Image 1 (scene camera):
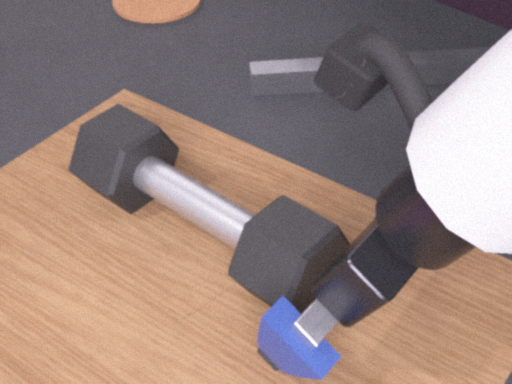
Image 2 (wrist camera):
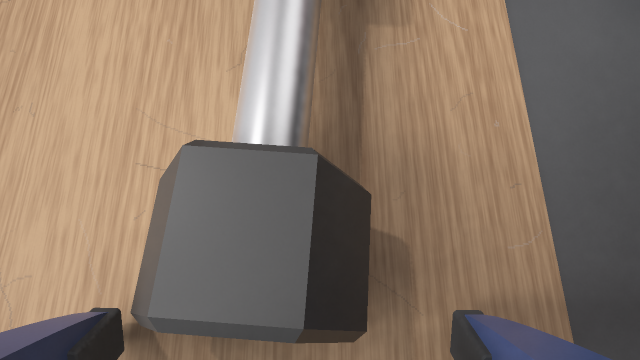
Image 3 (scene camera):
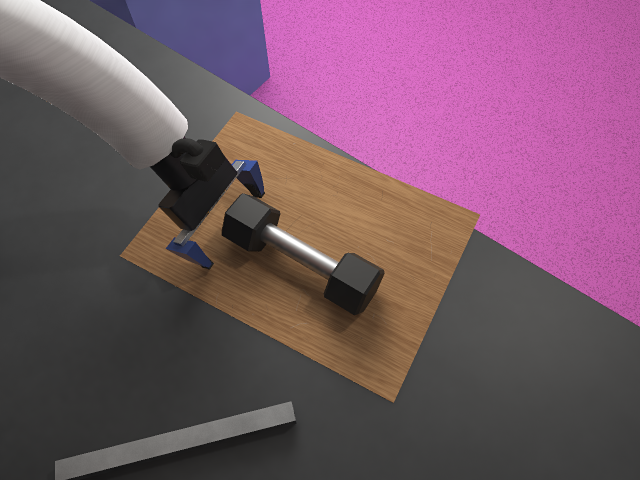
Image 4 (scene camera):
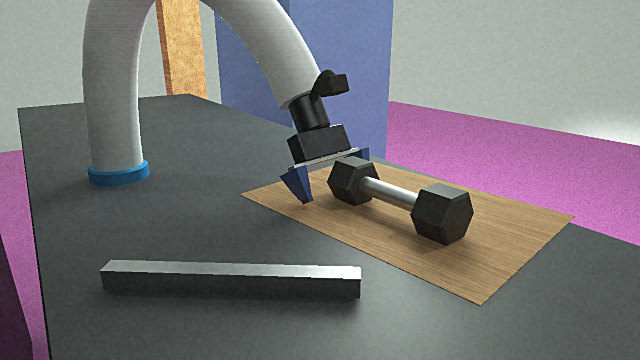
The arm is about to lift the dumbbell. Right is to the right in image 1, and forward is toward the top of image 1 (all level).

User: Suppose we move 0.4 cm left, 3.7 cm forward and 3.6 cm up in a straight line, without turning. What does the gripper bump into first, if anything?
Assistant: The dumbbell
